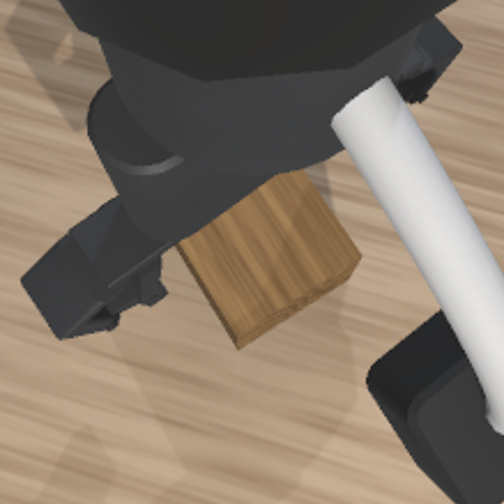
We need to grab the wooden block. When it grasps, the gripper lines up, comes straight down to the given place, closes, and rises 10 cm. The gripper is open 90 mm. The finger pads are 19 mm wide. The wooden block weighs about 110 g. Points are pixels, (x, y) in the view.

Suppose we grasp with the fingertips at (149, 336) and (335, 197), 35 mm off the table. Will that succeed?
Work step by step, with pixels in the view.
Way in: clear.
The fingers overlap it by 11 mm from their tips.
Width at the pads: 57 mm
Once gripped, the pads press on it about 5° from head-on.
Weight: about 110 g
Center of mass: (248, 230), 12 mm horizontally from the middle of where it's gripped
The pads can hold that.
Answer: Yes
